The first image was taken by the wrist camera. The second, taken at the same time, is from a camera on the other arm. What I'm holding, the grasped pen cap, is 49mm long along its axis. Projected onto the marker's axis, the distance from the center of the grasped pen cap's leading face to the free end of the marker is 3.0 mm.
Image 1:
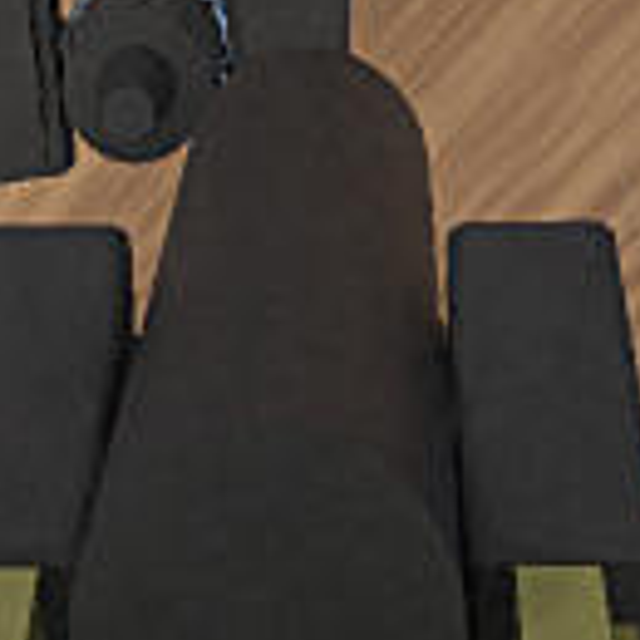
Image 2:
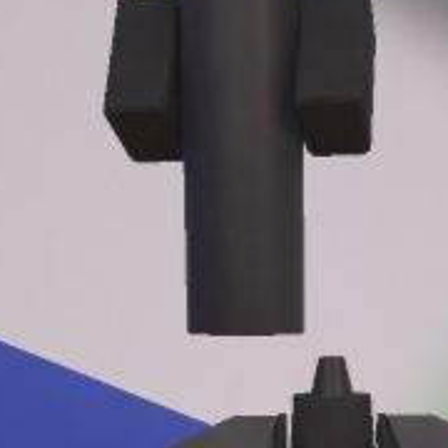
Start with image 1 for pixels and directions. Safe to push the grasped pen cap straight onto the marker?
Not yet. Move the grasped pen cap 13 mm left. Then slide it straight on.
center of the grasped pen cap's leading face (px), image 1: [308, 170]
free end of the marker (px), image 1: [127, 112]
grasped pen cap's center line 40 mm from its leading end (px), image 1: [277, 507]
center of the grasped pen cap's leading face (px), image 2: [246, 334]
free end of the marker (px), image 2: [331, 356]
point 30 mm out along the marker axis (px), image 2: [329, 122]
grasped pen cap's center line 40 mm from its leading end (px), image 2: [242, 26]
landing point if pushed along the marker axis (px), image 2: [246, 356]
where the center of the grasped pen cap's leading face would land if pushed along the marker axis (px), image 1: [309, 153]
